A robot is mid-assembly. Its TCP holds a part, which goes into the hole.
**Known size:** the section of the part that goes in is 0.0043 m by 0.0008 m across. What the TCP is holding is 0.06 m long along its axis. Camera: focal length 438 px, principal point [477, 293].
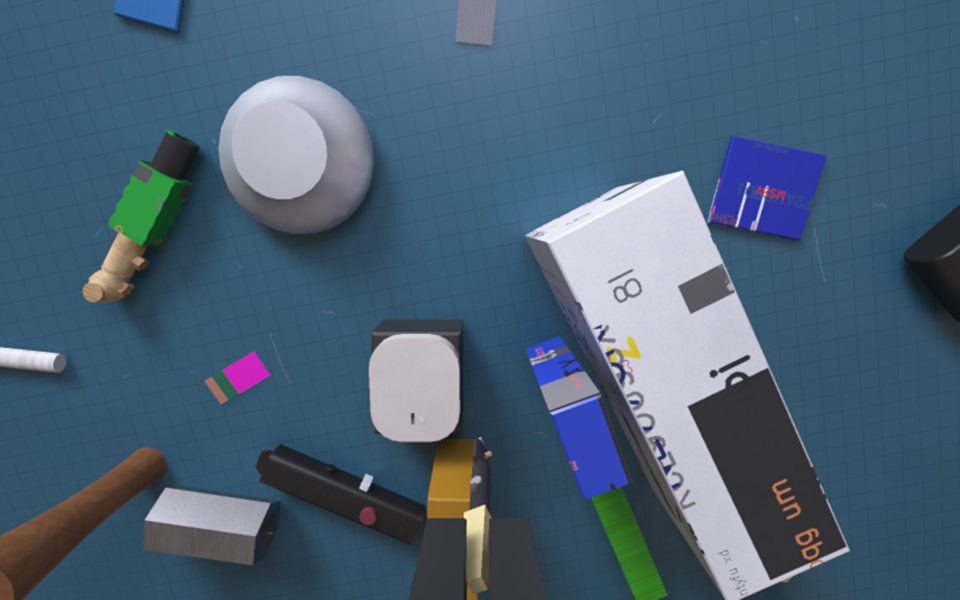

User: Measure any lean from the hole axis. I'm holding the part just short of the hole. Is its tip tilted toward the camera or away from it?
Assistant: Toward the camera.

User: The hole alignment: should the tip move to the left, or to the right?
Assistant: Left

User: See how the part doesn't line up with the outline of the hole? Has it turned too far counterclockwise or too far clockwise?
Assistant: counterclockwise

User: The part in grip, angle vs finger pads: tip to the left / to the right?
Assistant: Right

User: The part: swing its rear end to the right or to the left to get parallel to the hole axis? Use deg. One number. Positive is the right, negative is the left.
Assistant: 1.1

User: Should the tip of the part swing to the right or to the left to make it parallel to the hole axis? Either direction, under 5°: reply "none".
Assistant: none

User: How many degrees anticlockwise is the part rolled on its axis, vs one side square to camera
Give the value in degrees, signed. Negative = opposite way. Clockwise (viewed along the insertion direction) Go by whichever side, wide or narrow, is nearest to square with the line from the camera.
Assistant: 26.2

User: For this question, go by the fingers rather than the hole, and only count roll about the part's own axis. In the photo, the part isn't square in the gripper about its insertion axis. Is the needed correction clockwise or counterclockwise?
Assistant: Clockwise

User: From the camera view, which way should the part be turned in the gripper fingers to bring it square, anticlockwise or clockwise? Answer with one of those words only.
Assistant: clockwise
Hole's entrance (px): [412, 419]
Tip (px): [482, 441]
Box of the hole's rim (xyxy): [410, 413, 414, 425]
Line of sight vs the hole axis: 26.4°
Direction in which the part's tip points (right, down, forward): [0.03, -0.22, 0.97]
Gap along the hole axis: 11.7 mm
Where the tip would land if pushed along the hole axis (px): [481, 426]
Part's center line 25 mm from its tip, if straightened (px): [483, 481]
